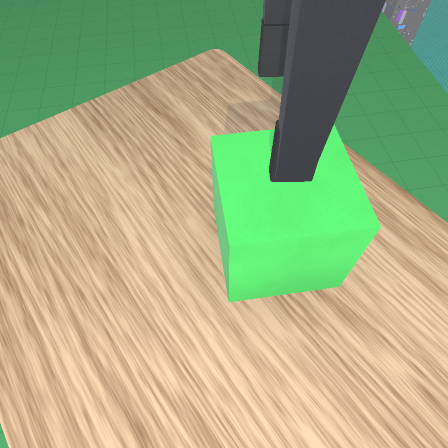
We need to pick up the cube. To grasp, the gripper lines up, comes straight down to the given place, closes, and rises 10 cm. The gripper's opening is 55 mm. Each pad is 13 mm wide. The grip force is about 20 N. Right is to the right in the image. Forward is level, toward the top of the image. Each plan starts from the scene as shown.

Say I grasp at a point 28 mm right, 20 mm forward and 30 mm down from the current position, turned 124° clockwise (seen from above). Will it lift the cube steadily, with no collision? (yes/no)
no

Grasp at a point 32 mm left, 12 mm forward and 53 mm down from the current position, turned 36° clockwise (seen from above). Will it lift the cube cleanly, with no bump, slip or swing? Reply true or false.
false

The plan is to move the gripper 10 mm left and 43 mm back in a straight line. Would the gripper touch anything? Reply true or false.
false

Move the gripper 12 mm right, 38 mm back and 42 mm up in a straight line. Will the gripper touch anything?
No.
